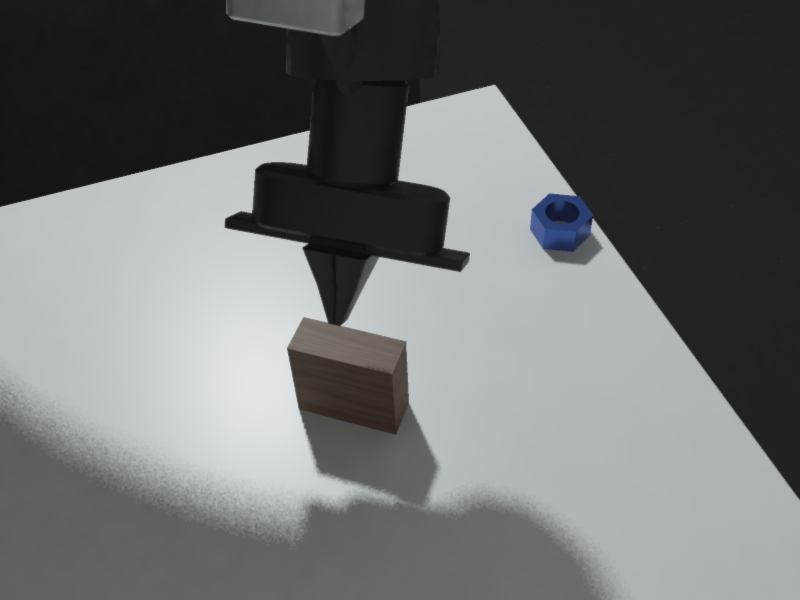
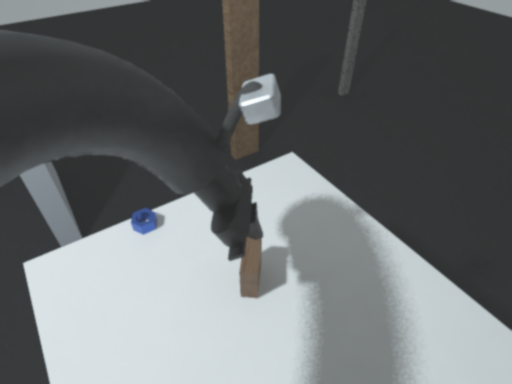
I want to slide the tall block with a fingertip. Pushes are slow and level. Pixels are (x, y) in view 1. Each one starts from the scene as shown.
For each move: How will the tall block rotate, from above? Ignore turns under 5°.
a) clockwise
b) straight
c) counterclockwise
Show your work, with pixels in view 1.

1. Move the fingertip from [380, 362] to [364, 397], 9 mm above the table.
Center of mass: [350, 376]
Looking along the push, its line passes 7 mm left of the center of mass.
Pushing on the left turns it clockwise.
Answer: a

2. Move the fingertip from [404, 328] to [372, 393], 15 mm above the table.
Center of mass: [350, 376]
Looking along the push, its line passes 12 mm left of the center of mass.
Pushing on the left turns it clockwise.
Answer: a
